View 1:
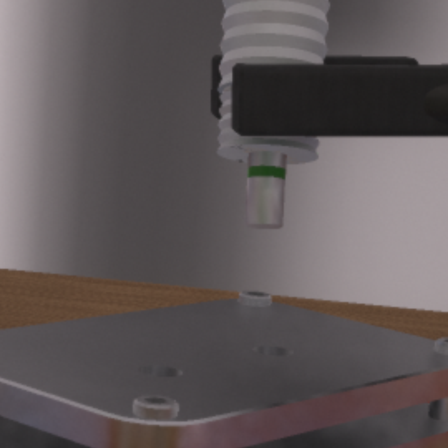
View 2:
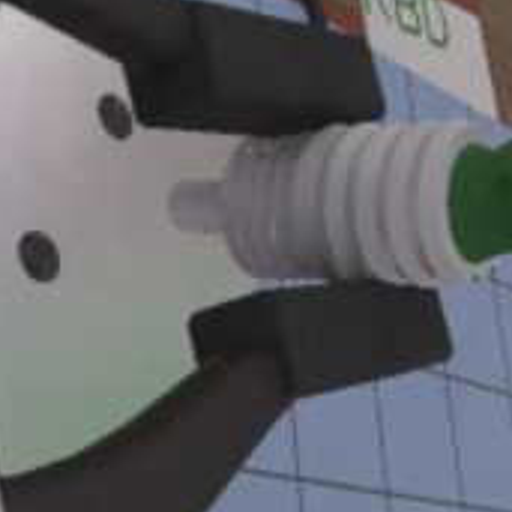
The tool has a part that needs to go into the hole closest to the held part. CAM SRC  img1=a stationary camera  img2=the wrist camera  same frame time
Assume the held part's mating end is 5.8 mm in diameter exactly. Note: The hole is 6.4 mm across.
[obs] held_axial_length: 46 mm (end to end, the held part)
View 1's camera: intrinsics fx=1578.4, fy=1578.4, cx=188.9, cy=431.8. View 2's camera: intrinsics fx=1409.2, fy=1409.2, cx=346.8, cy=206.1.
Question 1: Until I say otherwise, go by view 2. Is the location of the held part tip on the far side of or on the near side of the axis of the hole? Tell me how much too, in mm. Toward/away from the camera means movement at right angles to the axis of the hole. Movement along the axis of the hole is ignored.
3.4 mm to the far side
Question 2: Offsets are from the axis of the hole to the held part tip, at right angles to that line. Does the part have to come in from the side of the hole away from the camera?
Yes
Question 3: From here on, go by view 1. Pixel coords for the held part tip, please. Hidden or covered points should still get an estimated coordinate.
[263, 226]
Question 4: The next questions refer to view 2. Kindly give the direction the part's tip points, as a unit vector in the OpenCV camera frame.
[-0.84, 0.01, 0.54]
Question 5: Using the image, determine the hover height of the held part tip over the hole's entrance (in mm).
19.2
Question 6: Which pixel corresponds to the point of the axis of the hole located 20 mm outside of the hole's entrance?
[169, 205]
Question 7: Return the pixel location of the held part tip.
[183, 206]
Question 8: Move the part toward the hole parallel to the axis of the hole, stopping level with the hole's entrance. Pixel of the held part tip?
[60, 254]
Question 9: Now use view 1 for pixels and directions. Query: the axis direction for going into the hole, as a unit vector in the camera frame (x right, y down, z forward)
[-0.08, 0.96, 0.27]
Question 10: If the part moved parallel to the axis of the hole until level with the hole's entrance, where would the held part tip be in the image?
[251, 349]
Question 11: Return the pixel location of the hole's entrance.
[273, 351]
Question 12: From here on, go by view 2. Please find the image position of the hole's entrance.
[39, 256]
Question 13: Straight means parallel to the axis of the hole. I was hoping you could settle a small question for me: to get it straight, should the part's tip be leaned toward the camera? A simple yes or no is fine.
Yes
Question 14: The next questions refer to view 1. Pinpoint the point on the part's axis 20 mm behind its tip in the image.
[271, 95]
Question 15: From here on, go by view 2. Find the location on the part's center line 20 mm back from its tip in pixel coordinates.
[337, 204]
